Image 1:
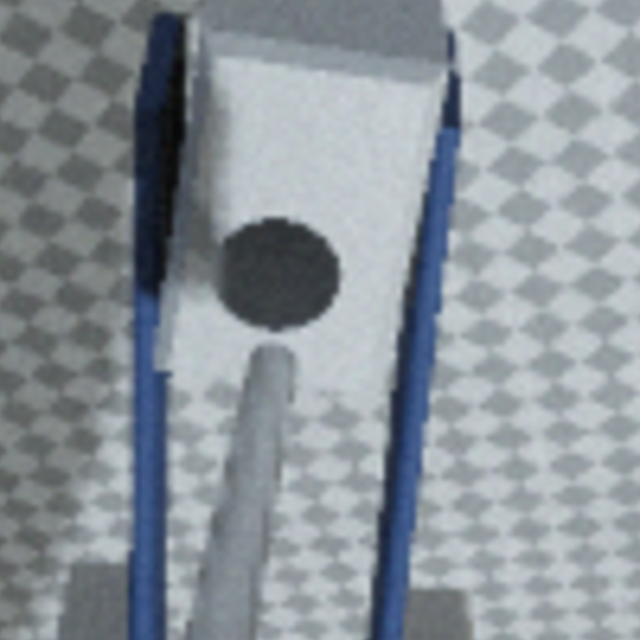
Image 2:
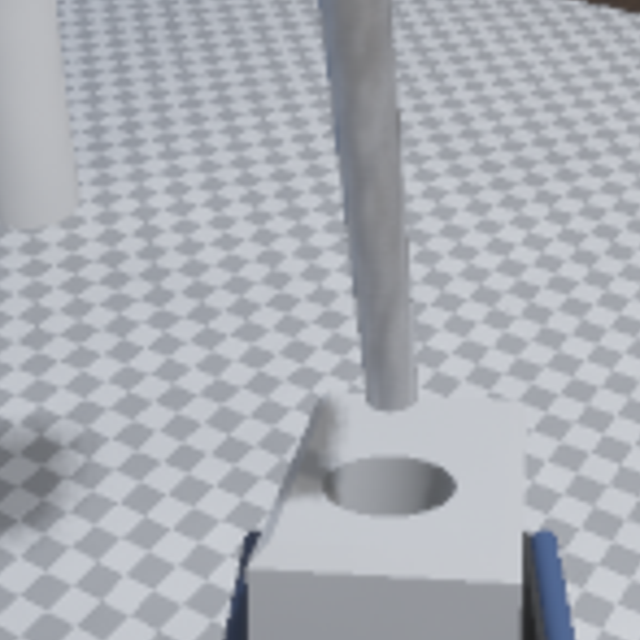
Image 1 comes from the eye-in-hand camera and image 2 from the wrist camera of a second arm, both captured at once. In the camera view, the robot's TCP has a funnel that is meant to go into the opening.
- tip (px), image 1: (273, 361)
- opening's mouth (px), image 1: (276, 275)
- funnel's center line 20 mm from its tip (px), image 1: (246, 502)
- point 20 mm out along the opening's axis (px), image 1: (269, 378)
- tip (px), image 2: (392, 397)
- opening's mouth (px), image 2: (389, 484)
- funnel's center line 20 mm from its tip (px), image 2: (374, 207)
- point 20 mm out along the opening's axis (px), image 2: (390, 295)
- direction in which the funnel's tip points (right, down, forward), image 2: [0.08, 0.91, 0.40]
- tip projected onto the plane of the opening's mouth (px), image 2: (391, 501)
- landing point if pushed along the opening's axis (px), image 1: (277, 306)
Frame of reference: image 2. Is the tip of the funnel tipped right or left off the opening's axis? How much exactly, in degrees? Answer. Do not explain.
right, 5°
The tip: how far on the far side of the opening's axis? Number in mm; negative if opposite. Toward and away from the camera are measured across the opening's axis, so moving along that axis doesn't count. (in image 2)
-3.7
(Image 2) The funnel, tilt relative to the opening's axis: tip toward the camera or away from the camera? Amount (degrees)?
away, 9°
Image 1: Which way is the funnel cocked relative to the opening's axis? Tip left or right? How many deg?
right, 5°
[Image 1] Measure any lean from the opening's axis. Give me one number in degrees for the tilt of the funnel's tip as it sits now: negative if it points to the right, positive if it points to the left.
-5°
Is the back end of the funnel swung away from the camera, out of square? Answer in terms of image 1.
Yes
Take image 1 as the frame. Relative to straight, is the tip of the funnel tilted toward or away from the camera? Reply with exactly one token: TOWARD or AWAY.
TOWARD
